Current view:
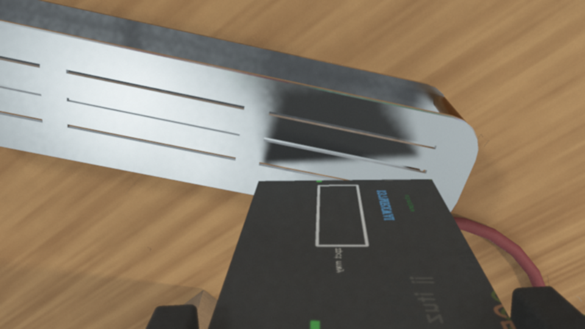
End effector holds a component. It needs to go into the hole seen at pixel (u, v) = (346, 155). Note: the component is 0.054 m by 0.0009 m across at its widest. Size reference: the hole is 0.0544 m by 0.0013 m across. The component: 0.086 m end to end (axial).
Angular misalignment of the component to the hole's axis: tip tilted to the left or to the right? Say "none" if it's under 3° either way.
none
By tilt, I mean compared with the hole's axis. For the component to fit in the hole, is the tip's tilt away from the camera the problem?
Yes
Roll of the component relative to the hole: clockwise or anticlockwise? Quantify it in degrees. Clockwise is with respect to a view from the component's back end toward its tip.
14° anticlockwise
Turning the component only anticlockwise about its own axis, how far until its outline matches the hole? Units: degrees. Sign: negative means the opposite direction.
-14
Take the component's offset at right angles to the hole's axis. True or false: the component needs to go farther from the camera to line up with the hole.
False
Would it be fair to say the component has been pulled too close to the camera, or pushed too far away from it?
pushed
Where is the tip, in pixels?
(343, 181)
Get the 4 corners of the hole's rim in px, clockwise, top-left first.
(267, 138), (424, 169), (422, 173), (266, 141)
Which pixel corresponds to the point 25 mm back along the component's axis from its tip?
(347, 218)
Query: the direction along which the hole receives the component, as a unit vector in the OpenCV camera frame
[0.03, -0.45, 0.89]
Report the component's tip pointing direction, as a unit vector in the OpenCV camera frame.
[0.07, -0.36, 0.93]
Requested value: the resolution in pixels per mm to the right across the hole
3.1
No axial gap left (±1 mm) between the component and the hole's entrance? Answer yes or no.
no
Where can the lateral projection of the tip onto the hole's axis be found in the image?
(348, 166)
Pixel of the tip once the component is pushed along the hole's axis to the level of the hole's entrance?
(342, 169)
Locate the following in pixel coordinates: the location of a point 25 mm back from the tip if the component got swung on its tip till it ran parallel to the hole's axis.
(351, 226)
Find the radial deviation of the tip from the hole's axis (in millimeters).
5.3
